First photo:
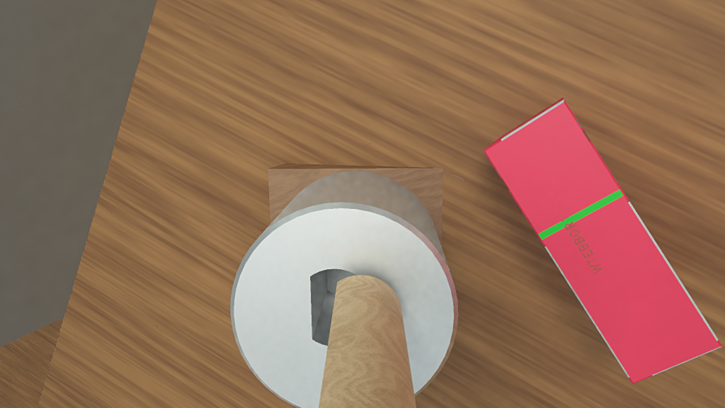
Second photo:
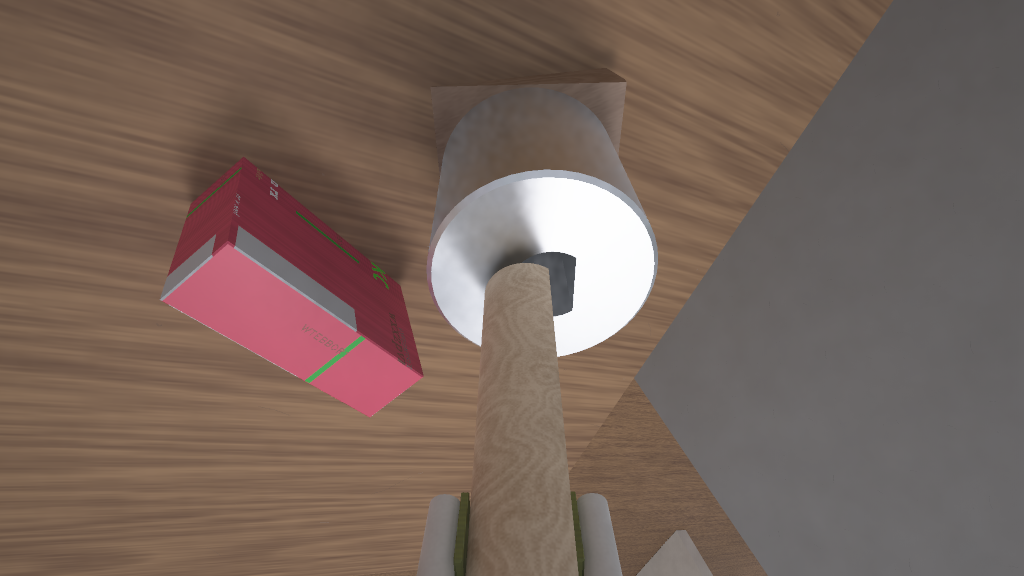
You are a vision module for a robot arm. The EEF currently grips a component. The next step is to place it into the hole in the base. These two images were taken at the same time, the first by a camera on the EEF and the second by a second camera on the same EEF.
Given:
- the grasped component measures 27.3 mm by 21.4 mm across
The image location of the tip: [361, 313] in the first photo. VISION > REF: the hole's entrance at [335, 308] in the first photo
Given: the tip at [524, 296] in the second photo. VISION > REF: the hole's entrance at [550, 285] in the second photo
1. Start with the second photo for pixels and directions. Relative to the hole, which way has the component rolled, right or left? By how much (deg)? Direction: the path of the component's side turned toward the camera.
0°
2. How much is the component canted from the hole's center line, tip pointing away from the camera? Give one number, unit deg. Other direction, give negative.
1
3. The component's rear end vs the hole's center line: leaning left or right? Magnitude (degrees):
2° left
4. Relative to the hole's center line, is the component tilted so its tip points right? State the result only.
yes
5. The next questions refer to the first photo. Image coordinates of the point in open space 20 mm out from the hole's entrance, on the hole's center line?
[329, 331]
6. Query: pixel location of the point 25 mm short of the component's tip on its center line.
[360, 346]
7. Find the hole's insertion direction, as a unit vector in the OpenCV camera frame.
[0.04, -0.20, 0.98]
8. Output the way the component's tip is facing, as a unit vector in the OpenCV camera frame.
[0.01, -0.21, 0.98]
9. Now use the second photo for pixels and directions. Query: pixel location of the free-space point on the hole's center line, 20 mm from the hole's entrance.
[556, 324]
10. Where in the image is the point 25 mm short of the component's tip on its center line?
[526, 346]
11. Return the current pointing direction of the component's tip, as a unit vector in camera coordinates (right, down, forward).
[0.00, -0.59, 0.80]
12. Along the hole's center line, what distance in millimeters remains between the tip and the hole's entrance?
5.2 mm
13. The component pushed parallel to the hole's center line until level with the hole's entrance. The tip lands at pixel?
[523, 287]
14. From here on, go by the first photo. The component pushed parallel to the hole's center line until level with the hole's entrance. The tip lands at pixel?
[361, 308]
